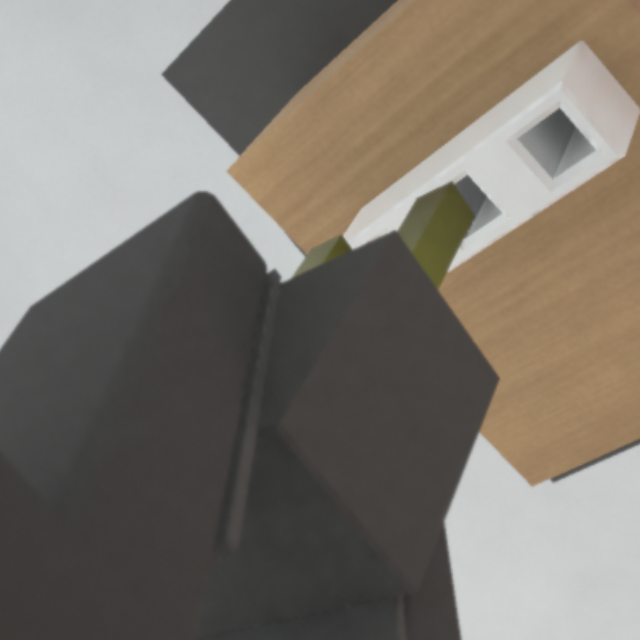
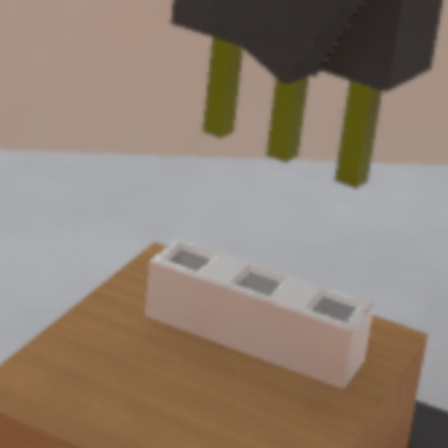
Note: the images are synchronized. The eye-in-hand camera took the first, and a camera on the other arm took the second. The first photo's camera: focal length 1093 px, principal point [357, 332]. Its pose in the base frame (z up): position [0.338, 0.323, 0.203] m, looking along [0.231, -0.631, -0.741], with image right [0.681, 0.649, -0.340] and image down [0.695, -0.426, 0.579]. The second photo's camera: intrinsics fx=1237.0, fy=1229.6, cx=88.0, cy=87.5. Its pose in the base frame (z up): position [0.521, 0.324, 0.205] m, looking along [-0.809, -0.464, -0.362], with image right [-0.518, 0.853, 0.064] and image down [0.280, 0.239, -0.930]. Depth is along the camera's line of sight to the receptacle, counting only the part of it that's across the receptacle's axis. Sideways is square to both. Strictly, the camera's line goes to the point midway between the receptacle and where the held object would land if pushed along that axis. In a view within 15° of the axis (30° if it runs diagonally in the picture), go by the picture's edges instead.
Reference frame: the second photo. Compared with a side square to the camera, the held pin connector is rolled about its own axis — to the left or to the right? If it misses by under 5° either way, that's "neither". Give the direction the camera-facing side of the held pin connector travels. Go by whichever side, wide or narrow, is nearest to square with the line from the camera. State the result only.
left
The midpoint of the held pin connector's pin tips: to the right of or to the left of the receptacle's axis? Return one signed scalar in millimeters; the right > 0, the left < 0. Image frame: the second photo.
1
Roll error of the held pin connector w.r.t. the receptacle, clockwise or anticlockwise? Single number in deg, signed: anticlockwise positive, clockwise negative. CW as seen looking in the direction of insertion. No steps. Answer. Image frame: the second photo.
-10
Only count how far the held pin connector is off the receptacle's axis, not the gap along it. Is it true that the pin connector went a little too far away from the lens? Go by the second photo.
Yes
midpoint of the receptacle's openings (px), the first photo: [464, 210]
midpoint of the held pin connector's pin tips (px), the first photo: [338, 257]
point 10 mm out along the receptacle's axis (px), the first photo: [436, 263]
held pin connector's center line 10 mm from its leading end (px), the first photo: [295, 322]
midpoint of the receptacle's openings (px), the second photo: [259, 280]
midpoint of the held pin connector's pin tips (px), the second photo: [282, 155]
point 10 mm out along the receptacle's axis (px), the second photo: [267, 222]
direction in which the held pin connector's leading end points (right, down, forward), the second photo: [-0.06, 0.93, 0.37]
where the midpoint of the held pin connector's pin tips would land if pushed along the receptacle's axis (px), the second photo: [268, 256]
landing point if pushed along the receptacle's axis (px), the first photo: [399, 164]
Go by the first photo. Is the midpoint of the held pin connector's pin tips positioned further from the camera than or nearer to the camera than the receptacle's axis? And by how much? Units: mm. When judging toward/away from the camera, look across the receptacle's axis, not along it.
1 mm nearer
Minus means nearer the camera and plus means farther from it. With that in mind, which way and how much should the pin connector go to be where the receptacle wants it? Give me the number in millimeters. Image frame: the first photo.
+1 mm
